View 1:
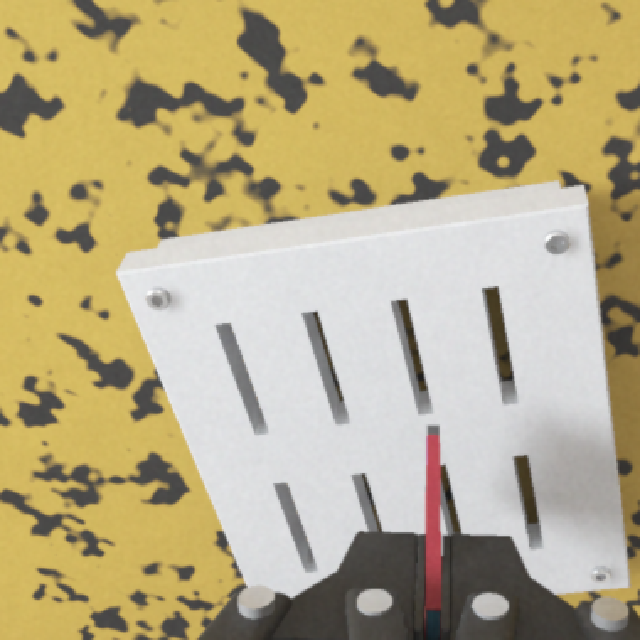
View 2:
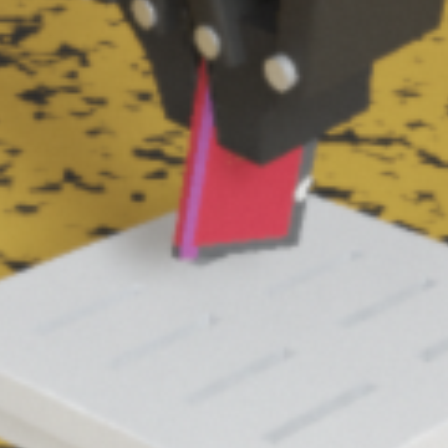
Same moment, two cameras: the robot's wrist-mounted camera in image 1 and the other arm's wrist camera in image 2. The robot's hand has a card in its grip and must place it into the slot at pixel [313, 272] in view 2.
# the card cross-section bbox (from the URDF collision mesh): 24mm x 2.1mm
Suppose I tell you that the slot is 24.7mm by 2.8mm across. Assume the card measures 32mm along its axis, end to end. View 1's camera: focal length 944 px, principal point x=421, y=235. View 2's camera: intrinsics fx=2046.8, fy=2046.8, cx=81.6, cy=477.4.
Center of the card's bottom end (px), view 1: x=432, y=471
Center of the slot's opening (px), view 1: x=449, y=512
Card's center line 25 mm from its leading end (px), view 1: x=432, y=609
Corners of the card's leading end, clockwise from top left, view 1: x=426, y=424, x=439, y=424, x=437, y=514, x=425, y=514
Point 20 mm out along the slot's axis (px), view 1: x=449, y=602
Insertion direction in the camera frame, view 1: [0.03, -0.51, 0.86]
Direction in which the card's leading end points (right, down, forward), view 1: [0.01, -0.62, 0.79]
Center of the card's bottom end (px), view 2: x=235, y=251
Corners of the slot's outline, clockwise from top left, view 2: x=258, y=291, x=351, y=249, x=365, y=254, x=272, y=297
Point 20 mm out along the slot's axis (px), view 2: x=325, y=156
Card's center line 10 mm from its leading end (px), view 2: x=246, y=189
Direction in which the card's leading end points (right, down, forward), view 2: [-0.13, 0.90, 0.42]
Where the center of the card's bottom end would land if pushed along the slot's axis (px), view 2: x=230, y=307
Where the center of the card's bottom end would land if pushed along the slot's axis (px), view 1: x=433, y=432

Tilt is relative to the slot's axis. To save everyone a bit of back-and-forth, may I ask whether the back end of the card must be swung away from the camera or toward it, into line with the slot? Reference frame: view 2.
Toward

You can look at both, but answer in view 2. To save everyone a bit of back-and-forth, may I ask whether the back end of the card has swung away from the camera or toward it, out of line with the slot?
Away

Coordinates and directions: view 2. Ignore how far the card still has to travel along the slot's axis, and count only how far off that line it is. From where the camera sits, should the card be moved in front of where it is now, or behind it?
behind

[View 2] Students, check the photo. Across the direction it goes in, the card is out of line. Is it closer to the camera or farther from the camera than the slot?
Closer

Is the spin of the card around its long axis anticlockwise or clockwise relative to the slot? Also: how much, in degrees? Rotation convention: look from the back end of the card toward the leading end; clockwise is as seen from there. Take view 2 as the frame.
Clockwise, 11.2°

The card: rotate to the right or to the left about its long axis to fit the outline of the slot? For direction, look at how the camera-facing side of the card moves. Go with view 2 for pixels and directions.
Right

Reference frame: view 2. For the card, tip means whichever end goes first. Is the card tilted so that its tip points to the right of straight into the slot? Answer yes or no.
no

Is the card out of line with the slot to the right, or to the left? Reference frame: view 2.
left

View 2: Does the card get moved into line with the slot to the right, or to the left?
right

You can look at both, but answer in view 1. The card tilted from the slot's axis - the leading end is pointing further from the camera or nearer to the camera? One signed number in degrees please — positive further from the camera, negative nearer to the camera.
-7.3
